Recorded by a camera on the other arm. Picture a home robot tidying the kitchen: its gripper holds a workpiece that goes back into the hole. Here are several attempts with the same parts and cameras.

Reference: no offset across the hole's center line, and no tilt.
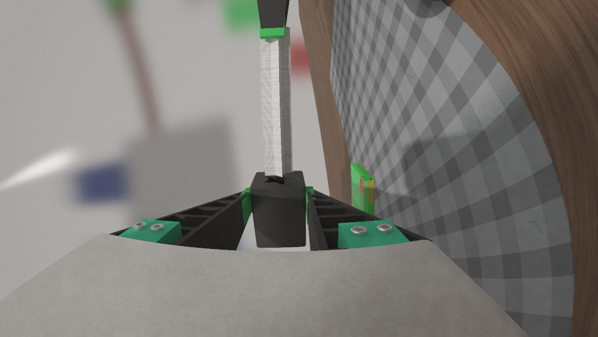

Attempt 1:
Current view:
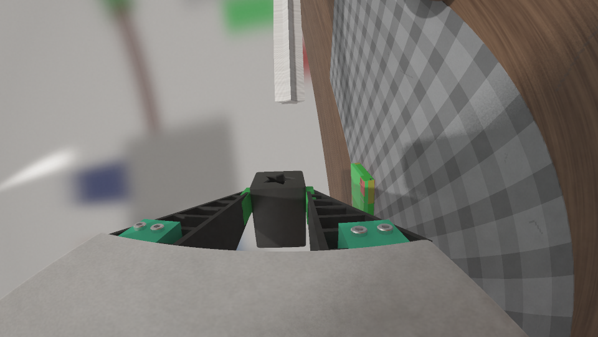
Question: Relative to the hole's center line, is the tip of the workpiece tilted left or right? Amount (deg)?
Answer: right, 1°
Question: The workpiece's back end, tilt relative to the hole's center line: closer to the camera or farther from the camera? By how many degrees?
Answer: farther, 8°
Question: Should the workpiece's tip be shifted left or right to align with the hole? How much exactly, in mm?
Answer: left, 9.8 mm
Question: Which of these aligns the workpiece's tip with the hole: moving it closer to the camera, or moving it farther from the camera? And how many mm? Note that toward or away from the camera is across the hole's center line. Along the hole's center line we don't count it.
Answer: closer, 5.9 mm
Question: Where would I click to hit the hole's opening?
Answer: (278, 178)
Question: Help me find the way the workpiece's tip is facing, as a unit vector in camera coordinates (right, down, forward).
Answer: [0.04, 0.99, 0.15]

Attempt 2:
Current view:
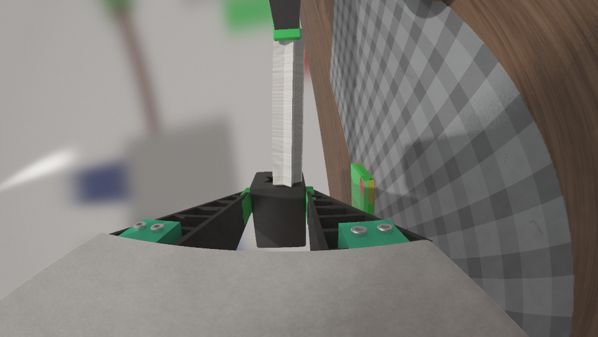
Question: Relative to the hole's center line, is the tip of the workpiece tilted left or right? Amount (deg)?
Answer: left, 2°
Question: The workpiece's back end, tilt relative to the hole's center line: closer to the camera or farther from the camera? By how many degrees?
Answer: farther, 1°
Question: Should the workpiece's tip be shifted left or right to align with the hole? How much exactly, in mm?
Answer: left, 5.3 mm
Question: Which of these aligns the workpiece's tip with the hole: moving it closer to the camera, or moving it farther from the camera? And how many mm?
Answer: farther, 9.2 mm
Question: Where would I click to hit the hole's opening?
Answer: (278, 178)
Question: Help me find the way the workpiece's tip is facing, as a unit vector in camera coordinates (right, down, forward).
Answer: [-0.02, 0.96, 0.28]

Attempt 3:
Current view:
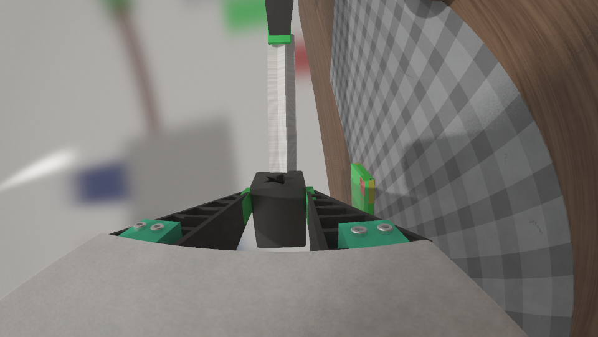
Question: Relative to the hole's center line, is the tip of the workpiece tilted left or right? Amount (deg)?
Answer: left, 1°
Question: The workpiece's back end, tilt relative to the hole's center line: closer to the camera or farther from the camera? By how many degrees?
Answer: farther, 9°
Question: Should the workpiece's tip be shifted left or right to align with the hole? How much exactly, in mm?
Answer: left, 3.0 mm
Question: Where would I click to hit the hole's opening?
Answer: (278, 178)
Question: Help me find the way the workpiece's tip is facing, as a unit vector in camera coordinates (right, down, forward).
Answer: [0.02, 0.99, 0.14]
